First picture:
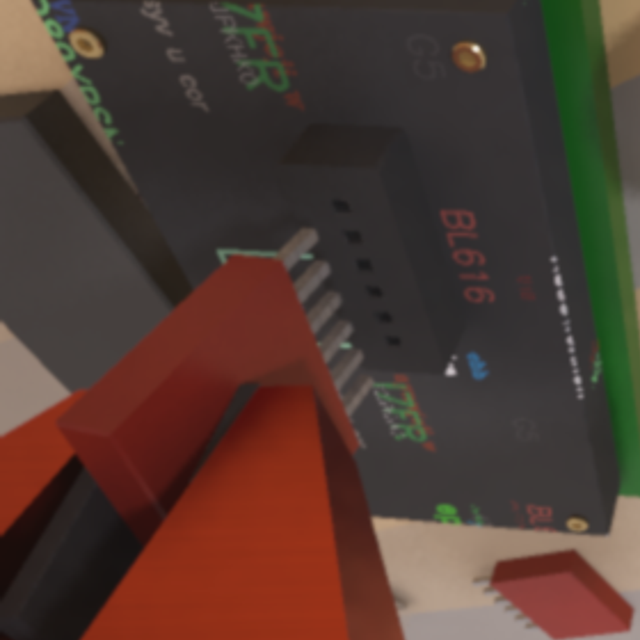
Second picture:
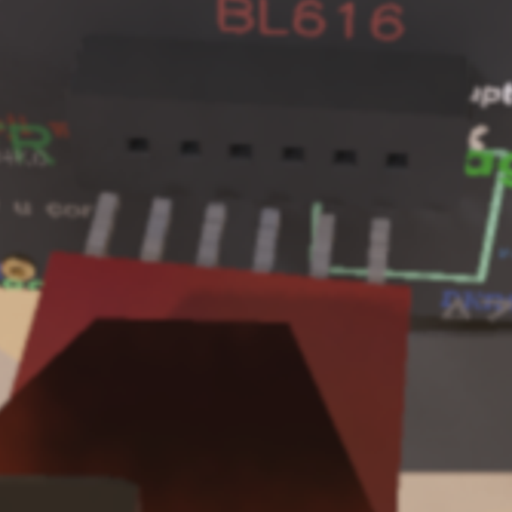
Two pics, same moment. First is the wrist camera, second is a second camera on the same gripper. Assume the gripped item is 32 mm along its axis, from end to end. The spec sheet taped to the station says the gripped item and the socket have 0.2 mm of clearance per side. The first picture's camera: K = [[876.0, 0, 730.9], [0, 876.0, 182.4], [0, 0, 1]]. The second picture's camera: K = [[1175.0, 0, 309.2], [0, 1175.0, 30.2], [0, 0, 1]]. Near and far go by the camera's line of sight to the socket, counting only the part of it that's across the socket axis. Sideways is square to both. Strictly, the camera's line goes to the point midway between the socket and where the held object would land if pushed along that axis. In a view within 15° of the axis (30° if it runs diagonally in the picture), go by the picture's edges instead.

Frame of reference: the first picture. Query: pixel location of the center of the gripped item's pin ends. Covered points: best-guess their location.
(340, 311)
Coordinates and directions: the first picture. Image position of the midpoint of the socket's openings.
(368, 279)
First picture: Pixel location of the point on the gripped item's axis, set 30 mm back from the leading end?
(167, 514)
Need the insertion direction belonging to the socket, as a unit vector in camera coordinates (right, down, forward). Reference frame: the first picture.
[0.09, -0.62, 0.78]
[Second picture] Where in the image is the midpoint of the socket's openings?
(267, 154)
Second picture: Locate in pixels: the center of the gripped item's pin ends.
(244, 211)
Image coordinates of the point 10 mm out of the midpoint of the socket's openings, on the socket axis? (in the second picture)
(257, 234)
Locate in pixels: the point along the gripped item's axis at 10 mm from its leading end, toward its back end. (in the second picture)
(227, 307)
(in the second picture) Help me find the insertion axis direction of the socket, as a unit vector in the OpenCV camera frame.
[0.06, -0.65, 0.76]
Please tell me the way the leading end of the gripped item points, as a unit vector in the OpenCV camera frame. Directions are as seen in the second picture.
[0.11, -0.74, 0.66]
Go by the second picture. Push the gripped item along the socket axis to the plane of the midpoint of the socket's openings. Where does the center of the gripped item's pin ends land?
(251, 154)
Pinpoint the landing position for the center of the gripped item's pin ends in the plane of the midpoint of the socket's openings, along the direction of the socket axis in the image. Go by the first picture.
(364, 271)
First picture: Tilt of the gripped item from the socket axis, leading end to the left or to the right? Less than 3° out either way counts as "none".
Right
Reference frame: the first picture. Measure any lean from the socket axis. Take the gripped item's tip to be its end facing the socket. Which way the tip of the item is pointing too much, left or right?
It points too much to the right.
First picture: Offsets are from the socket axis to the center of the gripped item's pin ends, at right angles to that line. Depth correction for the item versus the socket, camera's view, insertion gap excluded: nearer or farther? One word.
farther
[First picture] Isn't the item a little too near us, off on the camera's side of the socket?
Yes
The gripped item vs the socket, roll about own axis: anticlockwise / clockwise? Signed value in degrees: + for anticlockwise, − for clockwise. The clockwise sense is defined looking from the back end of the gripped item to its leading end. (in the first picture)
1
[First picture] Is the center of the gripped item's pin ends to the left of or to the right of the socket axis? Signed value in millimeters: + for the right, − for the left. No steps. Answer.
-1
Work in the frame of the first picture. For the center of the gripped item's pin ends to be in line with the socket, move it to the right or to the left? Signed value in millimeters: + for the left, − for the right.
-1
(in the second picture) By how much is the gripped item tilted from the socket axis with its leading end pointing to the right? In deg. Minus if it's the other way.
2
